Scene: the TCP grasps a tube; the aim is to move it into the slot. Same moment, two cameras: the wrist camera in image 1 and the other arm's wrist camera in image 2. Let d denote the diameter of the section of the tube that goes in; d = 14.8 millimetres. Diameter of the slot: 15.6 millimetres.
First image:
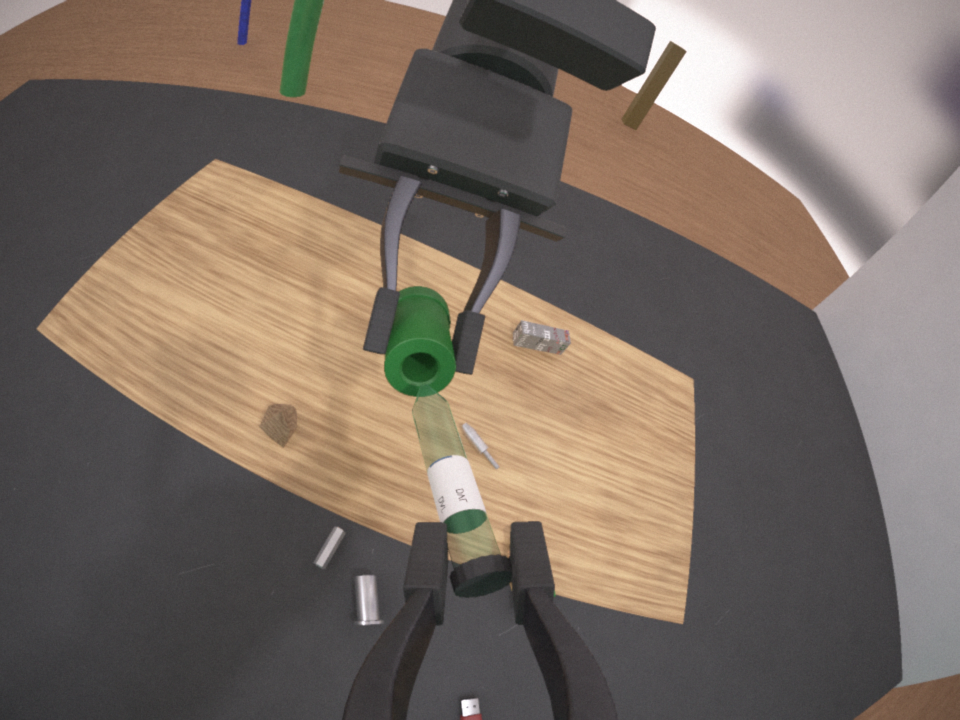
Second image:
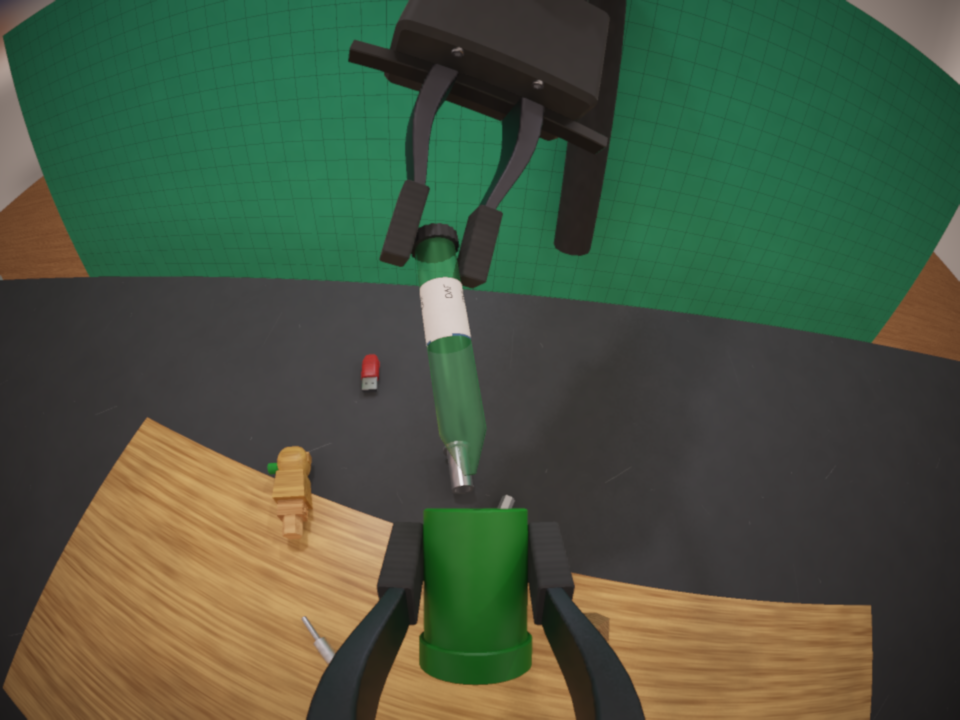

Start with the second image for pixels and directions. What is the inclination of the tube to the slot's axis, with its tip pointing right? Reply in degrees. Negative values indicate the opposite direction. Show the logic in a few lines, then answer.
Tip at (470, 474)
50 mm back along its center line: (446, 326)
If it were straight, that would be at (470, 321)
The difference has a component of 24.3 px left
At about 2.98 px/mm, that's 24.3 / 2.98 = 8.2 mm
Its back end leans asin(8.2 / 50) = 9° that way, so its tip points right
Answer: 9
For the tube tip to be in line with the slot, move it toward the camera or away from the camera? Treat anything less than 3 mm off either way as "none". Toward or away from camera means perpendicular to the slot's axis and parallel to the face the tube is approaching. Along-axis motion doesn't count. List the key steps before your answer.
The second image: tip at (470, 474), slot at (475, 509)
The first image: tip at (424, 387), slot at (420, 369)
Let g be the gap along the axis, d the offset away from the second image's camera, and s the offset to the right in the second image
s ≈ -1.7 mm
In the second image it looks 10.7 mm out along the axis: 1.0 g + 0.02 d = 10.7
In the first image it looks 7.3 mm out along the axis: 0.57 g + 0.77 d - 0.27 s = 7.3
Solving: g = 10.7 mm, d = 1.0 mm
Answer: none
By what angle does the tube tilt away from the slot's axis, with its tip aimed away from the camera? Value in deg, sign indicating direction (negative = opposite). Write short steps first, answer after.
If it were straight, the tube would be seen about 93° from end-on
It's seen about 96° from end-on
Its back end leans 96 - 93 = 3° away from the camera, so its tip points toward the camera
Answer: -3
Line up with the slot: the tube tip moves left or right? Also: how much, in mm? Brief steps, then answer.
Tip at (470, 474), slot at (475, 509)
Gap along the axis ≈ 10.7 mm
Pushed straight in, it lands at (469, 509)
Its miss has a component of 5.7 px left
Scale that way ≈ 3.33 px/mm
Offset = 5.7 / 3.33 = 1.7 mm
Answer: right, 1.7 mm
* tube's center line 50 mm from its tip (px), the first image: (453, 485)
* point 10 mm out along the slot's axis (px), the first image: (420, 383)
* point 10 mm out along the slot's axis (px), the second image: (475, 476)
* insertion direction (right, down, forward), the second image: [0.00, 0.95, -0.31]
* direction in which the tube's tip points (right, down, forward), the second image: [0.16, 0.92, -0.34]
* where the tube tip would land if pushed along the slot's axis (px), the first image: (423, 372)
